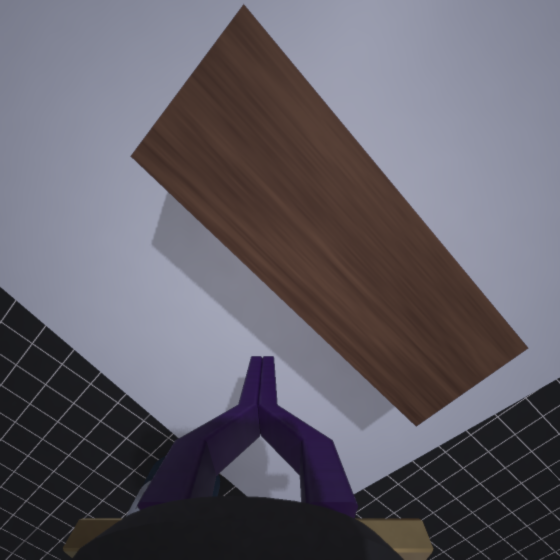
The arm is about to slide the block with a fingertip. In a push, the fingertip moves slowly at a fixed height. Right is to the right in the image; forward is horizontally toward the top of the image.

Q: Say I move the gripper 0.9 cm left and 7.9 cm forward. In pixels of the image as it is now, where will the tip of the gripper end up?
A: (237, 202)

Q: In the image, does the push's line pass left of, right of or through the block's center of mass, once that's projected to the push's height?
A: Left of it

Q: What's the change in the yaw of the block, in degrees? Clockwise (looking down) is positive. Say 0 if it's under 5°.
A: 15
